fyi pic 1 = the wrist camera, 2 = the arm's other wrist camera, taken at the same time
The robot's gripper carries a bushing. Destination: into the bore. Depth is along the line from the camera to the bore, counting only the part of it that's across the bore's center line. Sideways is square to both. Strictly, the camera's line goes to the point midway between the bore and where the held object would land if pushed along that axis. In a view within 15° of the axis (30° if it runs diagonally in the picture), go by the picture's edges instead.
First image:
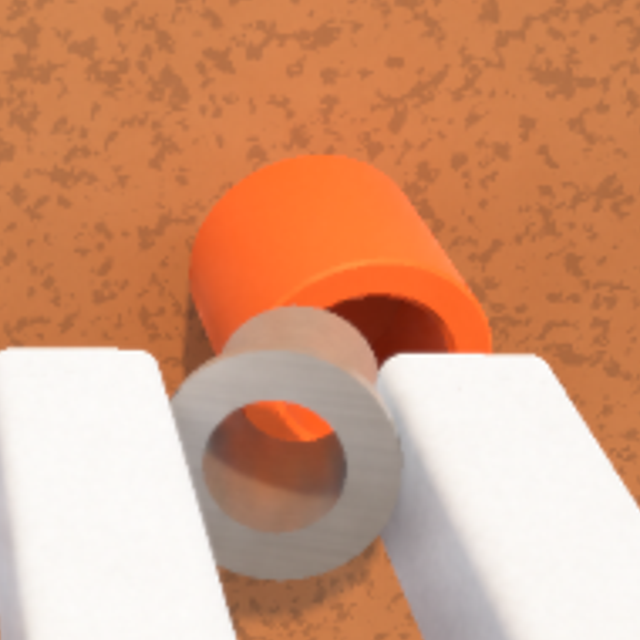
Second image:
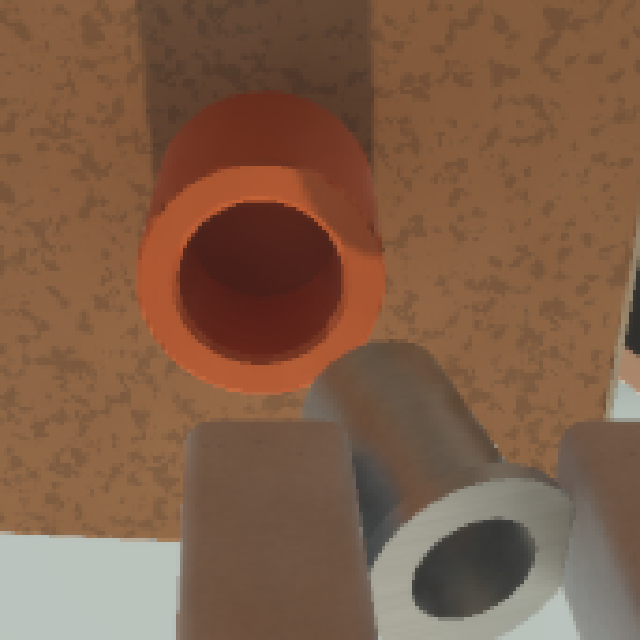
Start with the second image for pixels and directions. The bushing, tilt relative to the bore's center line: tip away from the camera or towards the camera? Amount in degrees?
towards, 13°
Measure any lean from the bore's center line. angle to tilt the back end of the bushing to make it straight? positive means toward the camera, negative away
+13°
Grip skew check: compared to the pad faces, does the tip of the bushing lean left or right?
left
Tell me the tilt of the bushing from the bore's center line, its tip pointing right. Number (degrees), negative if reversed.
-18
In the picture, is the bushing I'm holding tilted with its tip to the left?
Yes
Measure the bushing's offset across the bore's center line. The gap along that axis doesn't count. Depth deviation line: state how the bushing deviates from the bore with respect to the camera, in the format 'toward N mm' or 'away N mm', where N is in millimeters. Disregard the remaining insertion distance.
away 7.1 mm
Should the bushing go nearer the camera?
Yes
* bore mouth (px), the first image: [365, 374]
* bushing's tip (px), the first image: [296, 382]
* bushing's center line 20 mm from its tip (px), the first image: [276, 456]
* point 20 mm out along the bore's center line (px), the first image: [427, 489]
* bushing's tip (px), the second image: [372, 403]
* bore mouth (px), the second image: [260, 282]
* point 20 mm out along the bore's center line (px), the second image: [256, 371]
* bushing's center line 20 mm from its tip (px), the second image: [461, 549]
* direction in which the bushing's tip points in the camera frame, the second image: [-0.29, -0.61, 0.73]
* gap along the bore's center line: 12.7 mm
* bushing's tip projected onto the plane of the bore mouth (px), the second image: [366, 345]
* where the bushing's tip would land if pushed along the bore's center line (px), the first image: [264, 314]
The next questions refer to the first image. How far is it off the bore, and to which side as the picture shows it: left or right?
5.7 mm to the left
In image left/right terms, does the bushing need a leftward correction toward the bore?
No
